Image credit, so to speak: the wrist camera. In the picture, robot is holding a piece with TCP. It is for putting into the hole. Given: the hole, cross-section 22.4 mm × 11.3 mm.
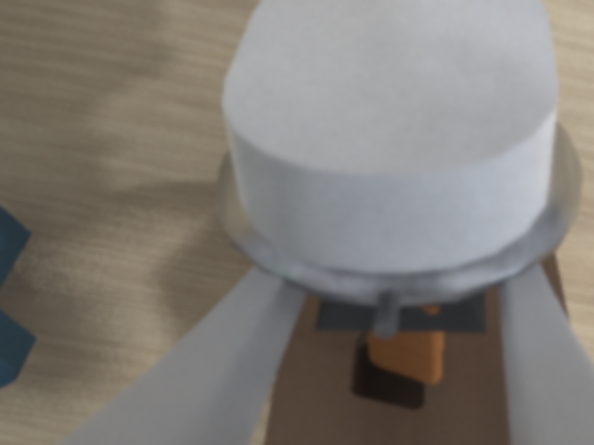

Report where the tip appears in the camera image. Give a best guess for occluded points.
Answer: [408, 330]
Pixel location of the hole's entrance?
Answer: [387, 355]
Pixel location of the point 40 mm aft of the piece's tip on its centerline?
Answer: [399, 113]
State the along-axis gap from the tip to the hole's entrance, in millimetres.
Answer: 2.9 mm
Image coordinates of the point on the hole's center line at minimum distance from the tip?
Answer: [385, 341]
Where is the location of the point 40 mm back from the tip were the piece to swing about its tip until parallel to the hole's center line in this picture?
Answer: [379, 104]
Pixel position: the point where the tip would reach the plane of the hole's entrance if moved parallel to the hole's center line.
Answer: [409, 343]
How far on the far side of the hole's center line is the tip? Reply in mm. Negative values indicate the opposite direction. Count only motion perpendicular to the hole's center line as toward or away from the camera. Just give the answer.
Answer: 1.8
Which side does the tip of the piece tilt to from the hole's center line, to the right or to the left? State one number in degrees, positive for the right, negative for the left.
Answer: -3
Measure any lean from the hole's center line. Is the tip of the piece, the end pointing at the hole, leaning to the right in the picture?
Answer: No
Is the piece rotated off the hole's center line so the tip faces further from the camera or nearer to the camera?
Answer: further
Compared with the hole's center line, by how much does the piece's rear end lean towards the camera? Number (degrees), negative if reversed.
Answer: 4
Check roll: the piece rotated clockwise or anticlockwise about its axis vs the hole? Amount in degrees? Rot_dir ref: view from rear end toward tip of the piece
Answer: clockwise, 3°
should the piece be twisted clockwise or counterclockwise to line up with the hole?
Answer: counterclockwise
